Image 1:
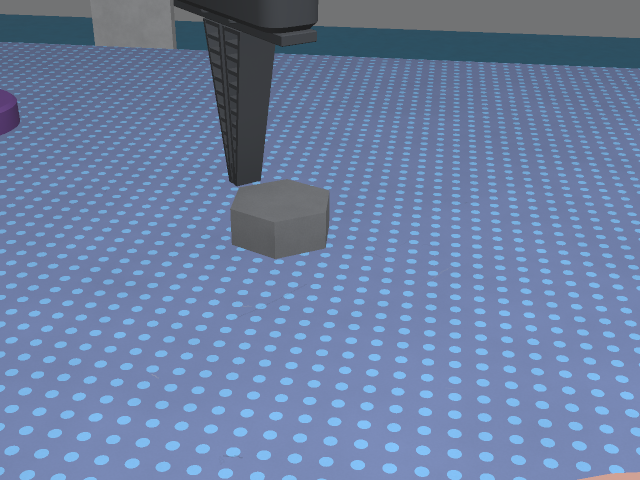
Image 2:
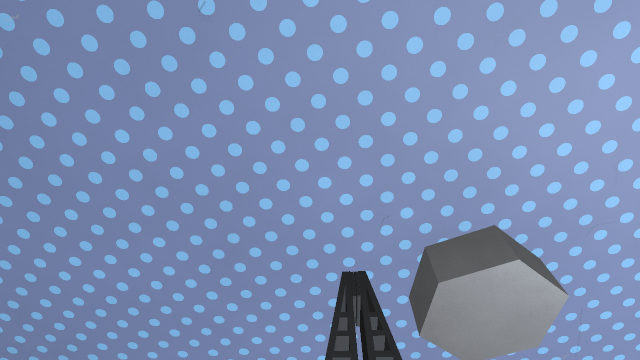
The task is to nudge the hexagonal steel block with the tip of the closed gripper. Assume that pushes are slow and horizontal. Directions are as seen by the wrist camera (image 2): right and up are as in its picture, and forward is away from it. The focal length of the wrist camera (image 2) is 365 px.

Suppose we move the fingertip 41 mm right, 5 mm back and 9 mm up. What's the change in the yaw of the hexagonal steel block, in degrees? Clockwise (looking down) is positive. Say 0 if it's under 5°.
13
